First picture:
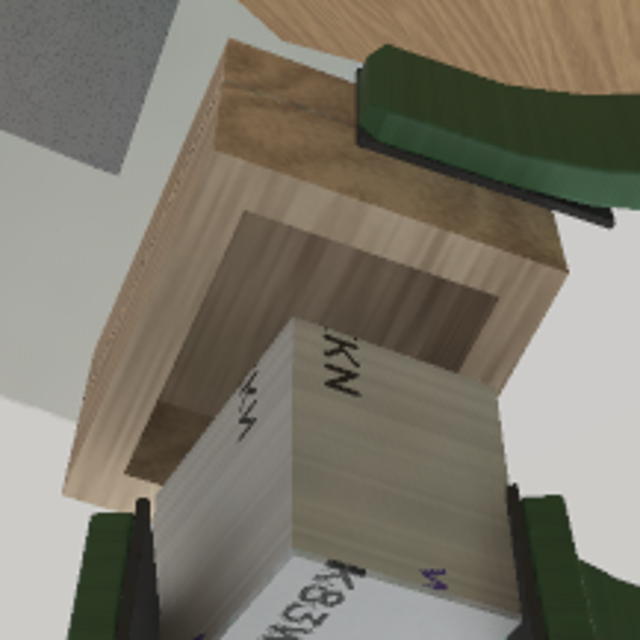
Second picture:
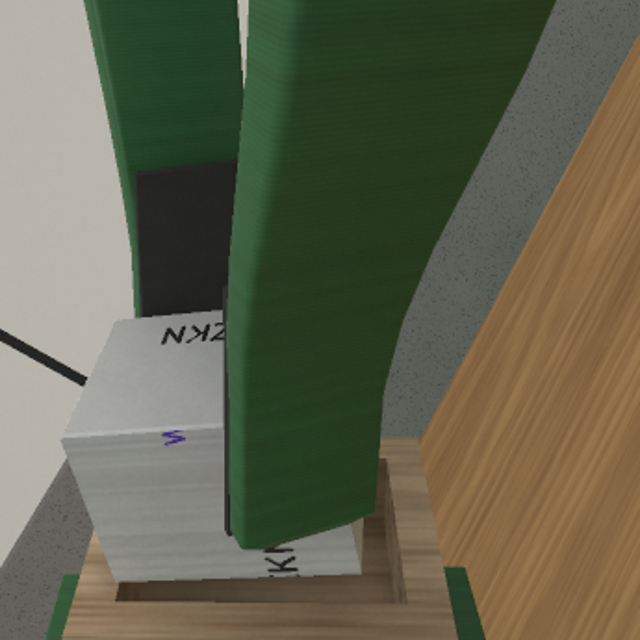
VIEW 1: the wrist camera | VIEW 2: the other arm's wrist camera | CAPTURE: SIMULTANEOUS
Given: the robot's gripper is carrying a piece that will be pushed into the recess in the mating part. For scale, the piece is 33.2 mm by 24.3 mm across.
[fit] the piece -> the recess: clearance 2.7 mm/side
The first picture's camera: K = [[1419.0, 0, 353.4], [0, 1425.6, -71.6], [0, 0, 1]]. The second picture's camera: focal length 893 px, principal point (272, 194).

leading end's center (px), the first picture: (321, 439)
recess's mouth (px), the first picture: (306, 388)
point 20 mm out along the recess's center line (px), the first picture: (303, 527)
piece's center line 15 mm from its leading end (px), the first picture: (322, 567)
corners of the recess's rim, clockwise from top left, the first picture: (244, 209), (499, 297), (361, 546), (123, 474)
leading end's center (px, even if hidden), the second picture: (248, 508)
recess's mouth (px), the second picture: (264, 522)
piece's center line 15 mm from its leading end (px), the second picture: (226, 428)
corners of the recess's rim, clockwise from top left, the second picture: (149, 457), (386, 458), (407, 604), (114, 601)
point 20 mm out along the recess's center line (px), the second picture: (261, 408)
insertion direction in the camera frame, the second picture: [0.02, 0.93, 0.37]
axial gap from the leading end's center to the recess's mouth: 5 mm
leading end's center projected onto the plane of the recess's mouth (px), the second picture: (249, 535)
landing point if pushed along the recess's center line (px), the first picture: (321, 408)
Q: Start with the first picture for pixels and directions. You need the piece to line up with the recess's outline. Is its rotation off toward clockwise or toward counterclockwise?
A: It's off toward clockwise.
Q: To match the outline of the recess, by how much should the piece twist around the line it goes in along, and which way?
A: Anticlockwise, 6°.
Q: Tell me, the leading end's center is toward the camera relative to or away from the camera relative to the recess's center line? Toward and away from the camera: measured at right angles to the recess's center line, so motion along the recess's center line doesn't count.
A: away
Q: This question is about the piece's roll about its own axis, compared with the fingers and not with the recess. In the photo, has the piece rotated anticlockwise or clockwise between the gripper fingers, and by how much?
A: It has rotated 30° clockwise between the fingers.
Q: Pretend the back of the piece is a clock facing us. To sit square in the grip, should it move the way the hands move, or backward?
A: It should move backward, 30°.
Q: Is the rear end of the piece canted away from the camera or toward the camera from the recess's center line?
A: away
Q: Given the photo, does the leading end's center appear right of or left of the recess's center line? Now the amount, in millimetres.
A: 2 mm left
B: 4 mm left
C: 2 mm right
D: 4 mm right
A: C
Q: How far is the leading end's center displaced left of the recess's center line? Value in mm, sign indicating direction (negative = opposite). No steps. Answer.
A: -2
